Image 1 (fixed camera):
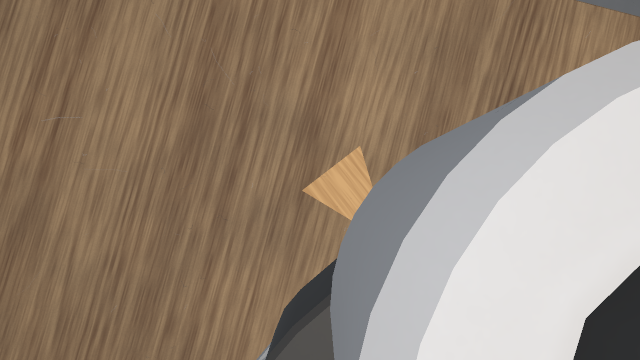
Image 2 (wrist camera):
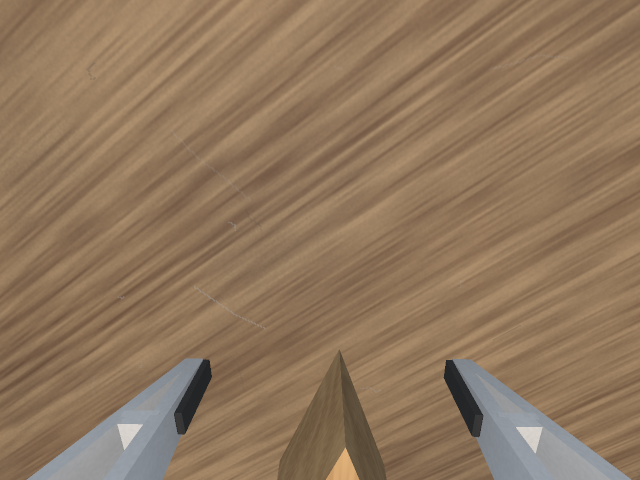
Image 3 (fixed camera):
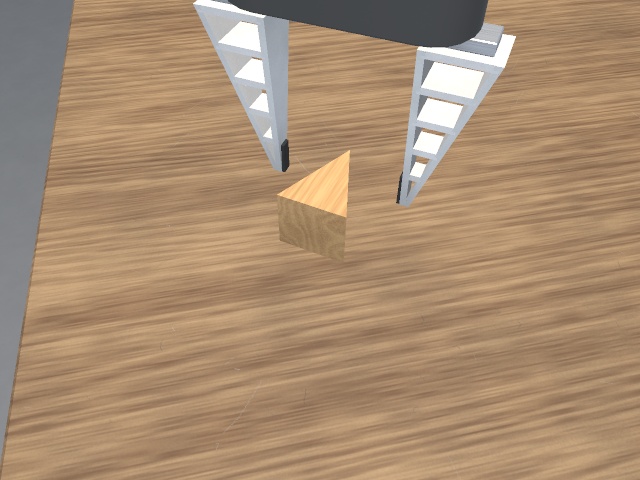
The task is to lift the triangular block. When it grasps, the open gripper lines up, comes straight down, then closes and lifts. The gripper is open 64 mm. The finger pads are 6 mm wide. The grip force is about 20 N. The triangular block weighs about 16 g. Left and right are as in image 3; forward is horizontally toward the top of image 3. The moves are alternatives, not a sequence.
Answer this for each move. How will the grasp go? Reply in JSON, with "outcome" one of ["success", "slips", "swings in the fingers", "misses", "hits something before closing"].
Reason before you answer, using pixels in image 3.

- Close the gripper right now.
Open fingertips: (287, 169) and (397, 199)
Their height above the table: 8 mm
Way in: clear.
The fingers overlap it by 24 mm from their tips.
Width at the pads: 1 mm
Once gripped, the pads press on it about 20° from head-on.
Weight: about 16 g
Center of mass: (324, 209), 29 mm horizontally from the middle of where it's gripped
The pads can hold that.
Answer: {"outcome": "success"}

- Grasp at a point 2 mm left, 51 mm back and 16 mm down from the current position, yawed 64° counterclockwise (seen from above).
Open fingertips: (288, 310) and (382, 245)
Their height above the table: -9 mm
Way in: a finger hits the table at (283, 297).
Answer: {"outcome": "hits something before closing"}
